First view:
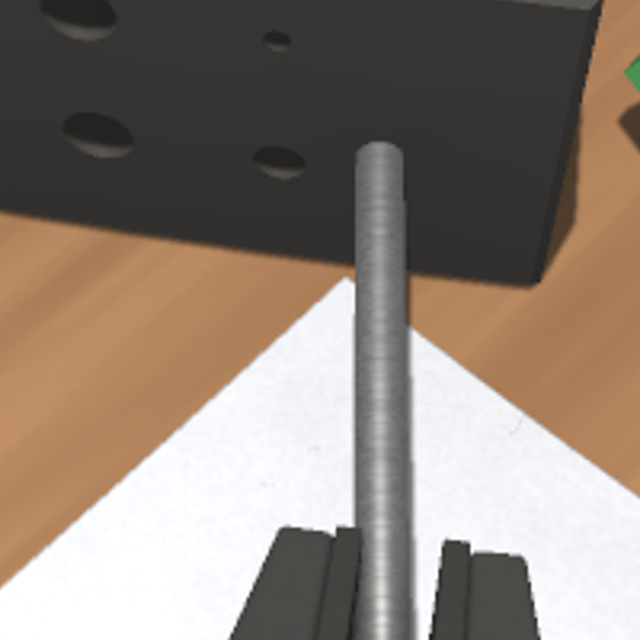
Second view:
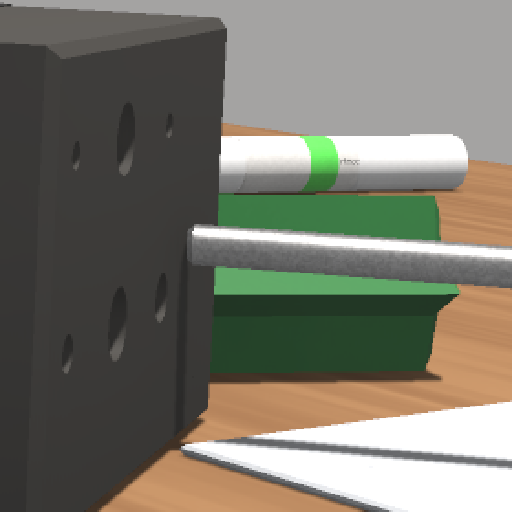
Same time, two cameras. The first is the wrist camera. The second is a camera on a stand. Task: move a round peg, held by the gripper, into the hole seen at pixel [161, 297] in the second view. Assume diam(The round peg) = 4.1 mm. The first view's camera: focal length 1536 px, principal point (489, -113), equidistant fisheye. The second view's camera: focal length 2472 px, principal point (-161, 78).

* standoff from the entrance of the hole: 0.3 mm
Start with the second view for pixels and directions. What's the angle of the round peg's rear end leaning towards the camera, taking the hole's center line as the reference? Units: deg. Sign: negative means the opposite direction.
-7.2
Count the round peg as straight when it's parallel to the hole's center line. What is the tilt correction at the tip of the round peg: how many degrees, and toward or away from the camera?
7.2° away from the camera
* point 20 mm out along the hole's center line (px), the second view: (367, 317)
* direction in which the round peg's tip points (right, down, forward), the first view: [-0.04, -0.70, 0.71]
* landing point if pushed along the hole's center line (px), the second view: (184, 243)
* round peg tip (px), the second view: (187, 244)
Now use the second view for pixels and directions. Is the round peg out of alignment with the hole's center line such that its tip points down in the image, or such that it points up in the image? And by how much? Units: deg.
down, 0.9°
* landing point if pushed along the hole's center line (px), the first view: (380, 147)
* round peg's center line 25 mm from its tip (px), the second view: (441, 262)
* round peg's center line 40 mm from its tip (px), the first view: (381, 587)
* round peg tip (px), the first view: (379, 150)
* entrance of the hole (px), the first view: (279, 162)
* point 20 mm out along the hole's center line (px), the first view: (240, 355)
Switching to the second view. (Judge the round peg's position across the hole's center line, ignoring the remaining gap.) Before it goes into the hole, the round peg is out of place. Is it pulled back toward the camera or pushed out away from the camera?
Pushed out
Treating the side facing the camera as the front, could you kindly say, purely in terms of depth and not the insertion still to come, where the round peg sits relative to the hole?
Behind it
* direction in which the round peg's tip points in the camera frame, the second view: [-0.97, -0.06, 0.23]
